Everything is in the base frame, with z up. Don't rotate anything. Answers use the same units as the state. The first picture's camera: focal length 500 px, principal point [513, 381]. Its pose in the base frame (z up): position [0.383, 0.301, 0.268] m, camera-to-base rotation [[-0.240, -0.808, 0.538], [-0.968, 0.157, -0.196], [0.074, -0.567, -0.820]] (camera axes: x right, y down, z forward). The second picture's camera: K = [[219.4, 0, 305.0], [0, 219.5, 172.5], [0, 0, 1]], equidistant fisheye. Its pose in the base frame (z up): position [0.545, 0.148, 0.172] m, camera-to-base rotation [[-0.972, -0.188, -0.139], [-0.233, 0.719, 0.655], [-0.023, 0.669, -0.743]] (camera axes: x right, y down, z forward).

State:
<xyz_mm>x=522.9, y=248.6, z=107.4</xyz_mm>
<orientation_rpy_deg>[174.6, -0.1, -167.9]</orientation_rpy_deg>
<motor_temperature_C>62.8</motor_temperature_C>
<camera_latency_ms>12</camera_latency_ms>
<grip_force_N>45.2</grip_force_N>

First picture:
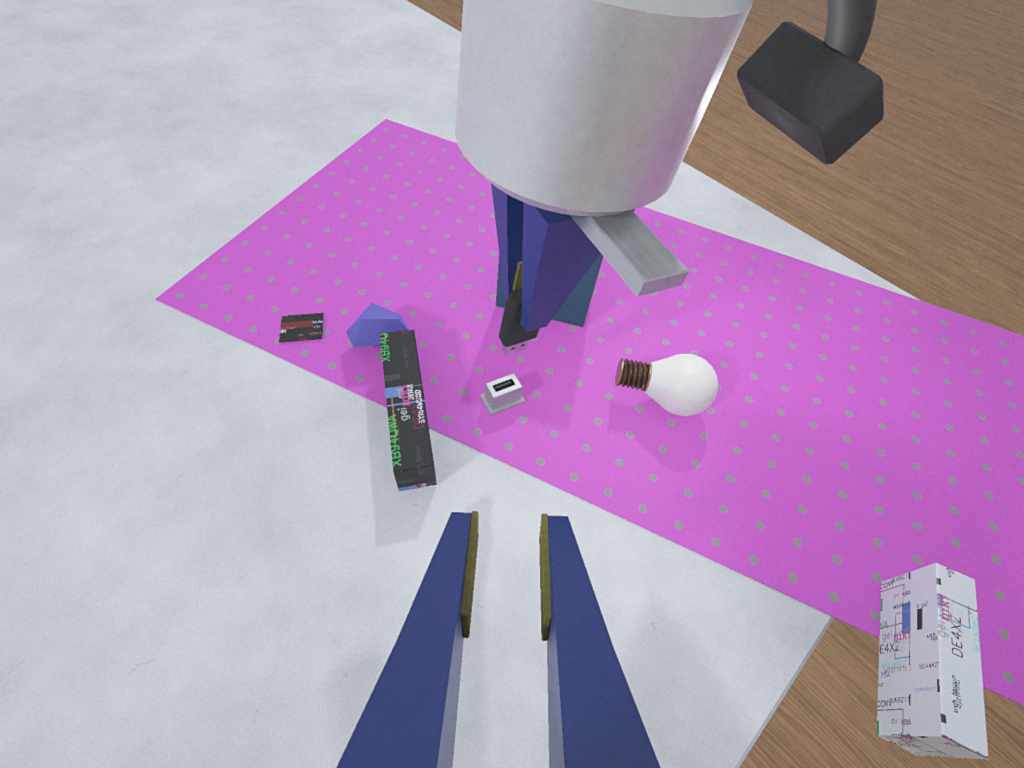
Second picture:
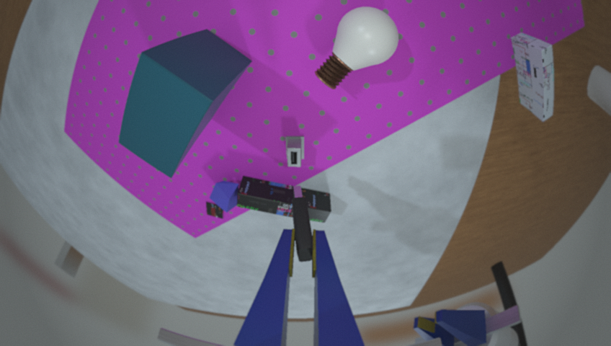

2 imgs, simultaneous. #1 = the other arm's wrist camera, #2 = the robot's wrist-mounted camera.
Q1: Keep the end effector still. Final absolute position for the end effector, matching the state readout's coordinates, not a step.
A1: x=522.9, y=248.6, z=107.4
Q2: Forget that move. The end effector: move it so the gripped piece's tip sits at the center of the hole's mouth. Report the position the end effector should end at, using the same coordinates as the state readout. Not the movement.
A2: x=526.8, y=250.7, z=70.8
